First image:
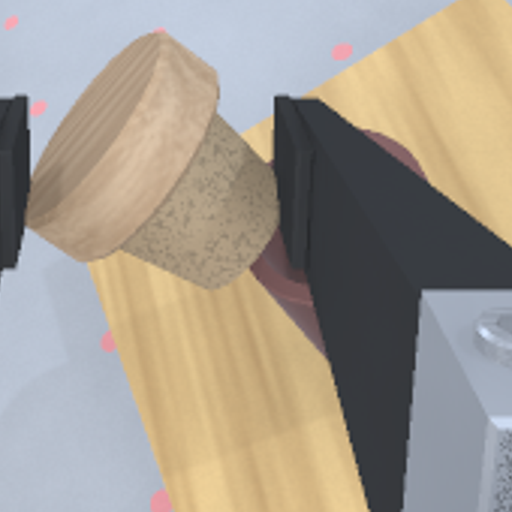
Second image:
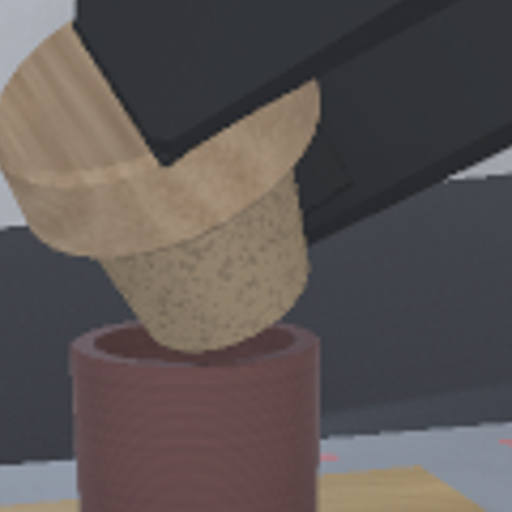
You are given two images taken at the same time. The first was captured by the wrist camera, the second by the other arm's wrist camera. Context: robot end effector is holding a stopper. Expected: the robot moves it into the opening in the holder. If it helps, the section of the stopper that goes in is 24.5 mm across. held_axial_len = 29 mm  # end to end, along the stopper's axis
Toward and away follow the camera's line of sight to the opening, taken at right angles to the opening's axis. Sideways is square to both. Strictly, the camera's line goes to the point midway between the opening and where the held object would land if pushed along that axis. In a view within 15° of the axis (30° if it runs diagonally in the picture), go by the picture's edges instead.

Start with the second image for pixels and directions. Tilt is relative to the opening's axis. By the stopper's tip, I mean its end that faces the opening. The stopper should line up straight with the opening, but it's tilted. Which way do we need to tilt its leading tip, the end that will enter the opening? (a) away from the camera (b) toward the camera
b
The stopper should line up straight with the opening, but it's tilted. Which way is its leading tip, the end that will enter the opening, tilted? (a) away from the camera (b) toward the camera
a
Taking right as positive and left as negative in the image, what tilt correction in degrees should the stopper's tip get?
-18°
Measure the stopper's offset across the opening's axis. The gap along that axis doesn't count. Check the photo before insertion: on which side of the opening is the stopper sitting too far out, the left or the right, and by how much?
The right, 3.8 mm
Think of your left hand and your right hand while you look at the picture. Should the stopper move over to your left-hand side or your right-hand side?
It should move over to the left-hand side.
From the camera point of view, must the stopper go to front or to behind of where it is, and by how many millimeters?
To behind, 12.2 mm
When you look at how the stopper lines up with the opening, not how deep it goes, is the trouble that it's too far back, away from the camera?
No
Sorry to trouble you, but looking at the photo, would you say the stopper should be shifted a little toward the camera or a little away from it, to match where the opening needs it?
away
